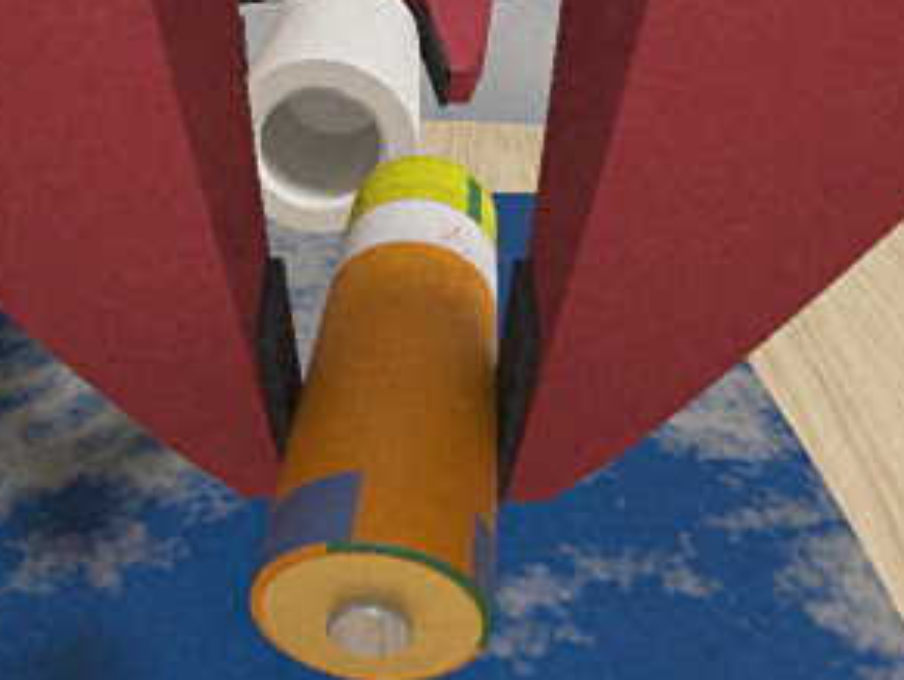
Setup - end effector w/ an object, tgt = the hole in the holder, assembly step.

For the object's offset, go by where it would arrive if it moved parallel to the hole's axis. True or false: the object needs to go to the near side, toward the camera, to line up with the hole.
False
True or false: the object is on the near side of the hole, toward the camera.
True
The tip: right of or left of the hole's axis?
right
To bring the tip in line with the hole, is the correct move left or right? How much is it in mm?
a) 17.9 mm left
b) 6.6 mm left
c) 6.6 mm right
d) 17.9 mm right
a
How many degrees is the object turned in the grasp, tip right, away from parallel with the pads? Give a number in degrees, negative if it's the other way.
4.7
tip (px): [423, 218]
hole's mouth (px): [319, 149]
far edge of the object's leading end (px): [412, 276]
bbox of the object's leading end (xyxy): [352, 153, 495, 277]
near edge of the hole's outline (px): [324, 93]
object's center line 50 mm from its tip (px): [392, 458]
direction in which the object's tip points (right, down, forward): [0.10, -0.74, 0.66]
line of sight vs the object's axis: 28.6°
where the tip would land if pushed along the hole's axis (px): [423, 142]
